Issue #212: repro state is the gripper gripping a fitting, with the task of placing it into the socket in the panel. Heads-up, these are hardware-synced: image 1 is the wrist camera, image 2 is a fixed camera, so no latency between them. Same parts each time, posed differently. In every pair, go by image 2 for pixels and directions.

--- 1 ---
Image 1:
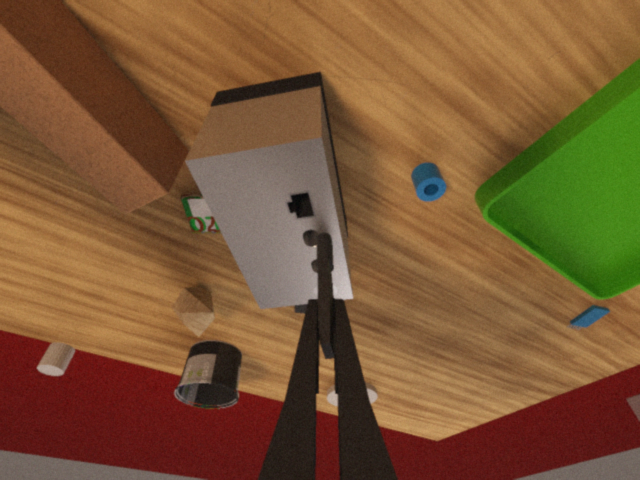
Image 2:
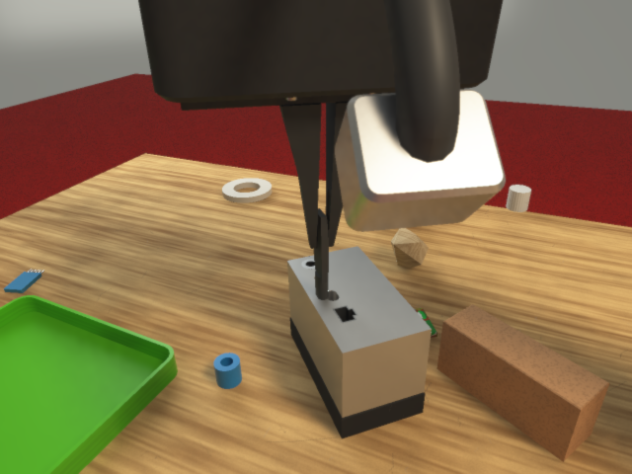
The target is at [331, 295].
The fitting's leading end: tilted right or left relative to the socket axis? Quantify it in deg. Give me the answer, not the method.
0°
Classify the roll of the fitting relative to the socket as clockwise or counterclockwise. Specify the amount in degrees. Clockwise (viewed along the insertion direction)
0°
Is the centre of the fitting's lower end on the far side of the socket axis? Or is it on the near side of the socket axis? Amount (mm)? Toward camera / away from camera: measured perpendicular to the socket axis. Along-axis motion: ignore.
0.3 mm to the near side

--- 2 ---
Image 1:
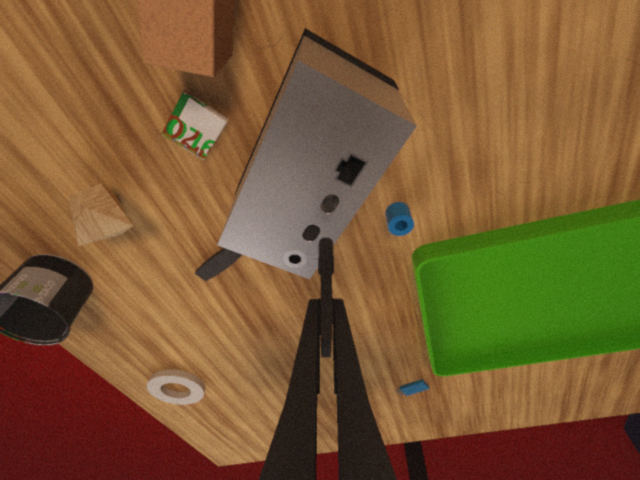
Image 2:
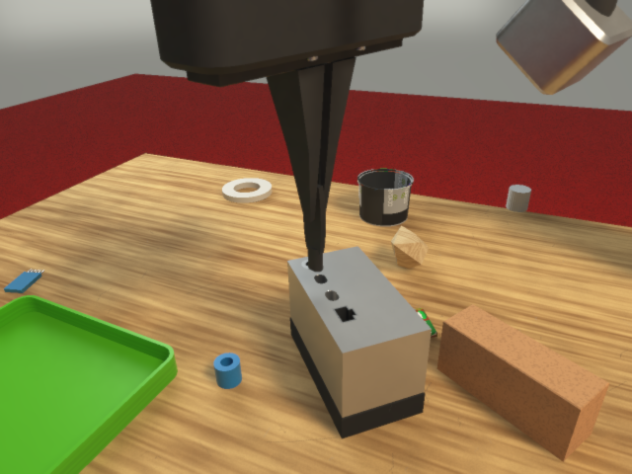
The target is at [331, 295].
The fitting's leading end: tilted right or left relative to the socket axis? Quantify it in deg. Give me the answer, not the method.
0°
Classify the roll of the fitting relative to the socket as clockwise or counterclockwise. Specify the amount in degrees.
27° counterclockwise
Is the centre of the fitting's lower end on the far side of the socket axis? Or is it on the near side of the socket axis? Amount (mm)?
10.8 mm to the far side

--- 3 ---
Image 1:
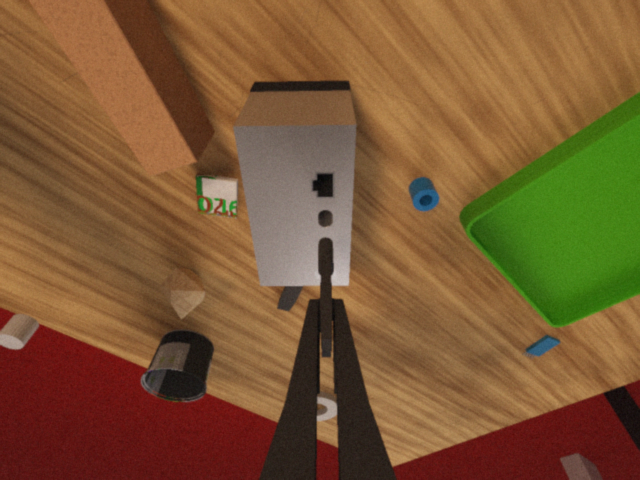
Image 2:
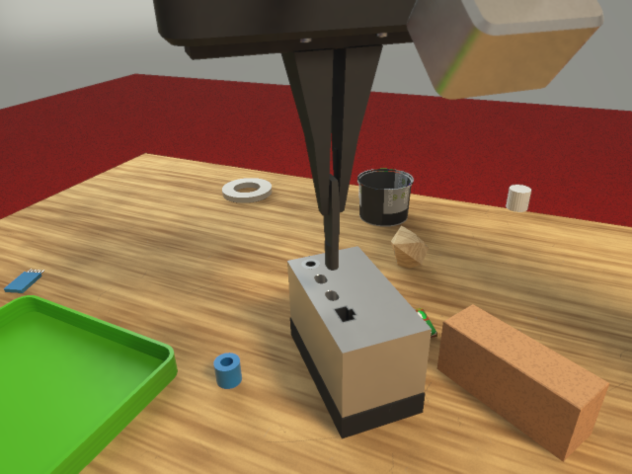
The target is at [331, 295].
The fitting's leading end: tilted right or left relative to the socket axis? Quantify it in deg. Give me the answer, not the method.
0°
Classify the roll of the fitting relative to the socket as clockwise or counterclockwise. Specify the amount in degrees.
0°
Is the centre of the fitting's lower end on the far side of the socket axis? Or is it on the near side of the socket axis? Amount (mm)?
0.0 mm

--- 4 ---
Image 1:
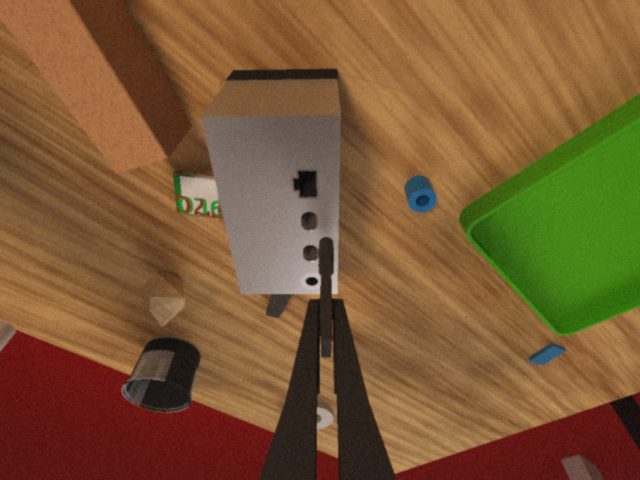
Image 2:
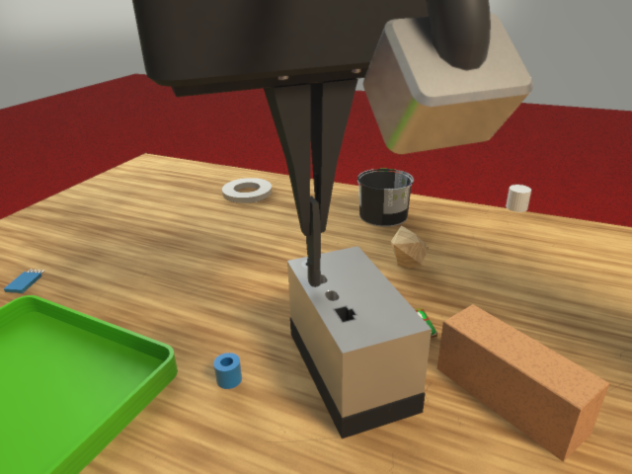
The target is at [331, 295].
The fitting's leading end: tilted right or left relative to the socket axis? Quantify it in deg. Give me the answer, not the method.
0°
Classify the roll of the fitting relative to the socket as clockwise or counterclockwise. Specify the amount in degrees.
0°
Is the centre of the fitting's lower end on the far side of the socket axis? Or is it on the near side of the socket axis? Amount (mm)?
6.3 mm to the far side
